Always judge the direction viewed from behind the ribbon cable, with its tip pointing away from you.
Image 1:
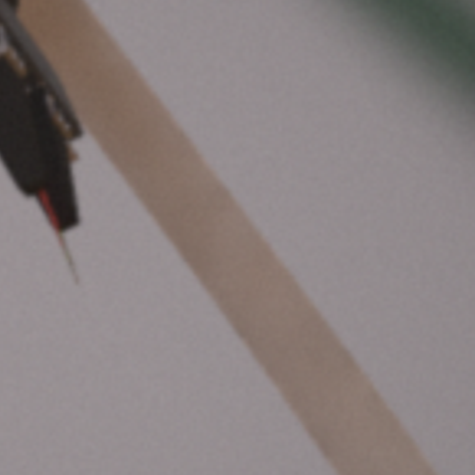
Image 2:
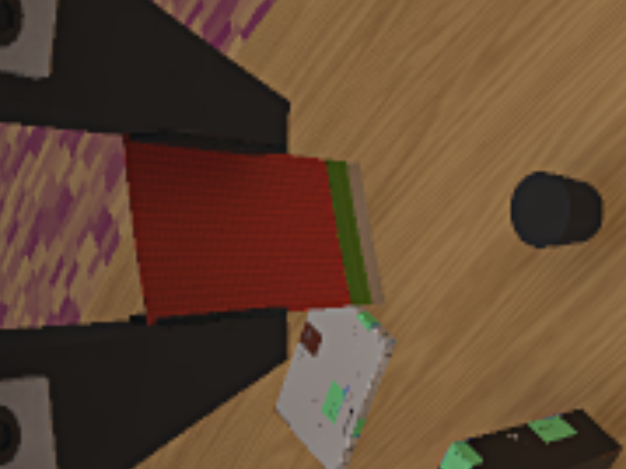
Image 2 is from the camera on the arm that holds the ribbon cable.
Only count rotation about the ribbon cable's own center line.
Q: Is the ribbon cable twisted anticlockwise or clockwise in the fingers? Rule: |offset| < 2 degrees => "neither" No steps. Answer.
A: Anticlockwise
